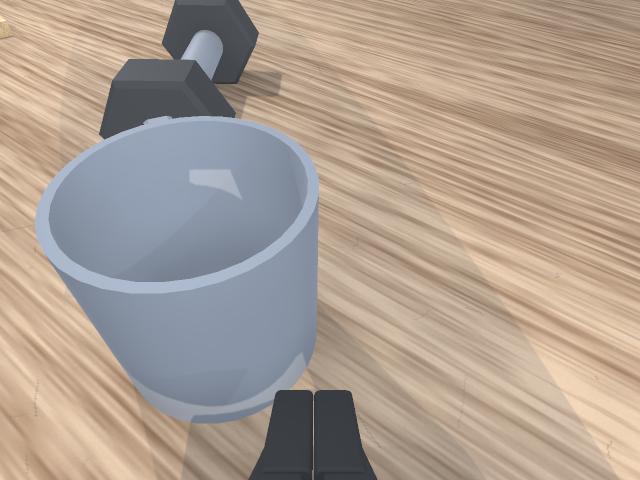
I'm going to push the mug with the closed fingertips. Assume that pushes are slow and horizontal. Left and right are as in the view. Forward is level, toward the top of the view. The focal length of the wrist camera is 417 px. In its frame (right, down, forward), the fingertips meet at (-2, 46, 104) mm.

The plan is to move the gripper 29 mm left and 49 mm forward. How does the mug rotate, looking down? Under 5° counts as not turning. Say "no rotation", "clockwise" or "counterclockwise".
no rotation

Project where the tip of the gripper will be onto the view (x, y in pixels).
(227, 270)
